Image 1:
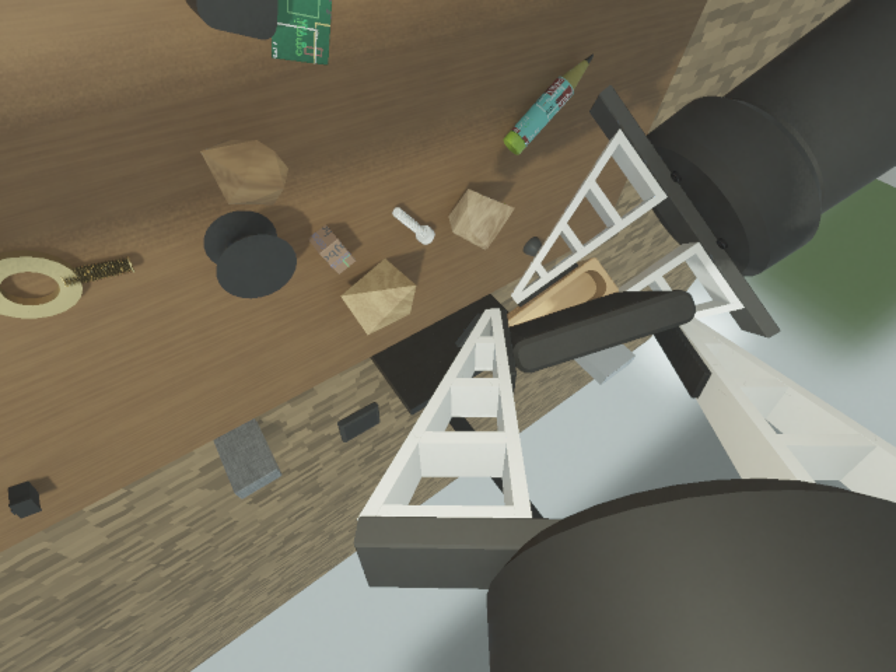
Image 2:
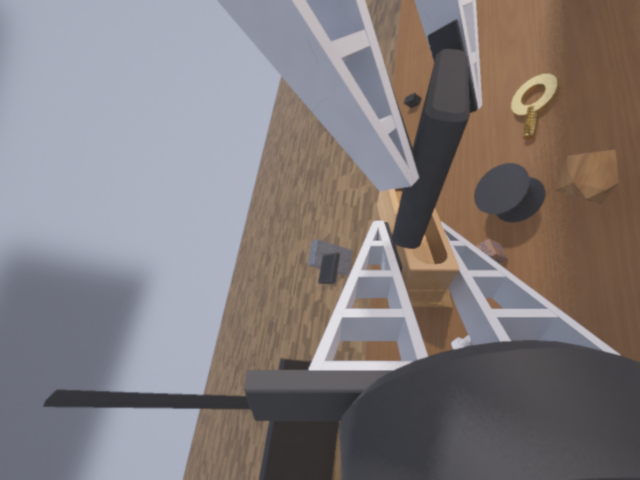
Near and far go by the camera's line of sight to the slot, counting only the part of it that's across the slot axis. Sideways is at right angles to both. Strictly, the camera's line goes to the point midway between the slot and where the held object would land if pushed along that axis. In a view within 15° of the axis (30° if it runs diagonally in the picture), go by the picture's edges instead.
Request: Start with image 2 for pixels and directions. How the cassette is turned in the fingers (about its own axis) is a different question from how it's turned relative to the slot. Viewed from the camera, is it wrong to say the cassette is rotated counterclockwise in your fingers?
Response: No
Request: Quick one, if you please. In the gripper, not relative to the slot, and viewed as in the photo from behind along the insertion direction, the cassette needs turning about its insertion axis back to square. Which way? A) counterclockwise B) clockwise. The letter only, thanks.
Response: B
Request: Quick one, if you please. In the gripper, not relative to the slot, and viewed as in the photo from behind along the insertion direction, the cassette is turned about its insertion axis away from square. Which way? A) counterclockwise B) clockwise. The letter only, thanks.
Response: A
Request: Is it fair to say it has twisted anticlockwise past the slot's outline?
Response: No
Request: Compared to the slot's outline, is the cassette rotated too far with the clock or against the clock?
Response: with
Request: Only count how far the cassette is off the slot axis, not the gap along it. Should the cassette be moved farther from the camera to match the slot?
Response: Yes
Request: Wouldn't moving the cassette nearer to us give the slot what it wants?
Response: No
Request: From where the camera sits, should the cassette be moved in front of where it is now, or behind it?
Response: behind
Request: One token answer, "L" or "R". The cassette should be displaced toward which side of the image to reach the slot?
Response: R
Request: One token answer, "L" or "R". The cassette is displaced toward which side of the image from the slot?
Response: L
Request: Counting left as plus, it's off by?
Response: 2 mm
